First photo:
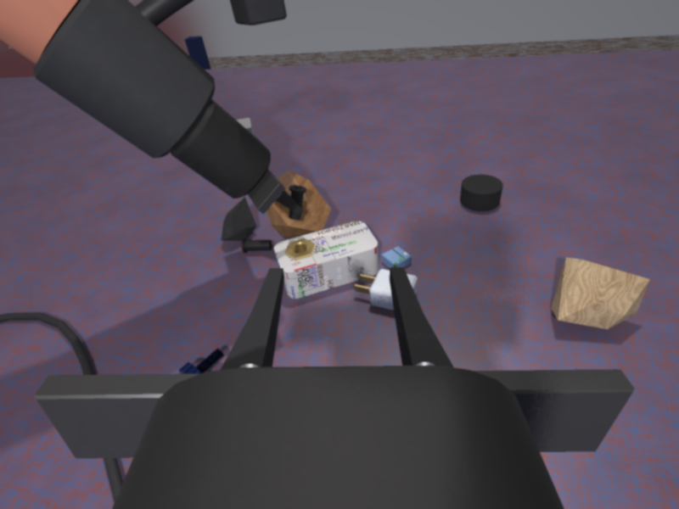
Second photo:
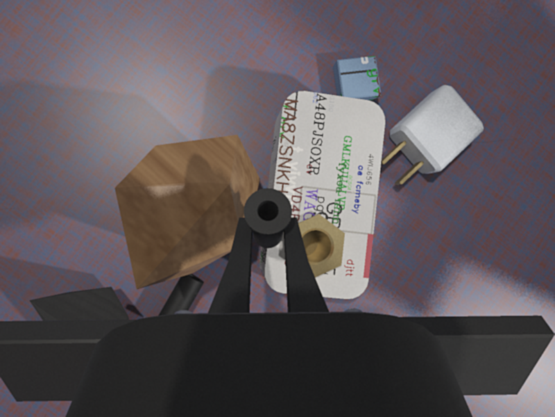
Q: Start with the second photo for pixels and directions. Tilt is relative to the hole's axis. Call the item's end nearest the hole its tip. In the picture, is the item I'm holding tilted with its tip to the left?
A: No
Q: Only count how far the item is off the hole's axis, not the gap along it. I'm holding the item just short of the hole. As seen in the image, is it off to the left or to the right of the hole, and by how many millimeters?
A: To the left, 21.1 mm
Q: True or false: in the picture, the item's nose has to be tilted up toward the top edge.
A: True
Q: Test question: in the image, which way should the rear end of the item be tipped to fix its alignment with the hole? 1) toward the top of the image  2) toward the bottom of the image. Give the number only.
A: 2
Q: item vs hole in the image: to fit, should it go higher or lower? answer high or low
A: low
